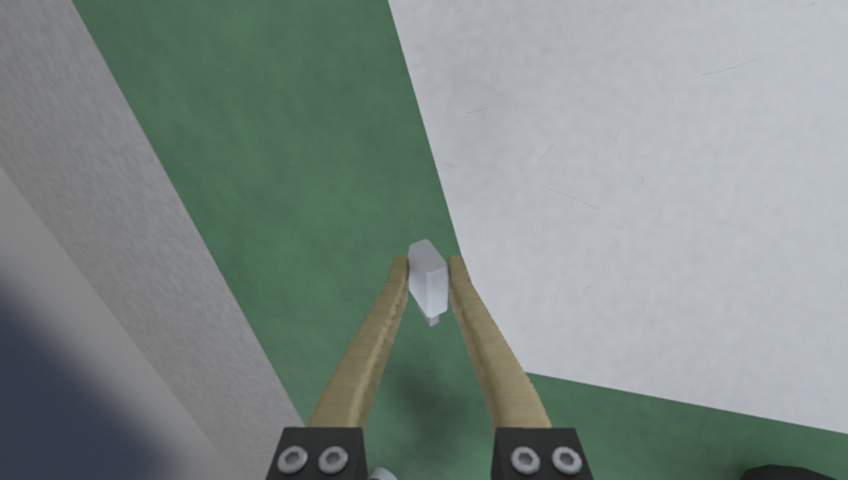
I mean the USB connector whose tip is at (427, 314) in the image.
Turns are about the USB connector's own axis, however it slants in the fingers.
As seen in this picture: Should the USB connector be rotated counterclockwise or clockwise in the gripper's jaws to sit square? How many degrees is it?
clockwise, 29.0°

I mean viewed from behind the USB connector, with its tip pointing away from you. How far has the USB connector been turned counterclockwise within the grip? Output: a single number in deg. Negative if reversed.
29.0

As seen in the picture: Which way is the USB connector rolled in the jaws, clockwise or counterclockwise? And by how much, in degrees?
counterclockwise, 29.0°

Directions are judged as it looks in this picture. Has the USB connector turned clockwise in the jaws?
no
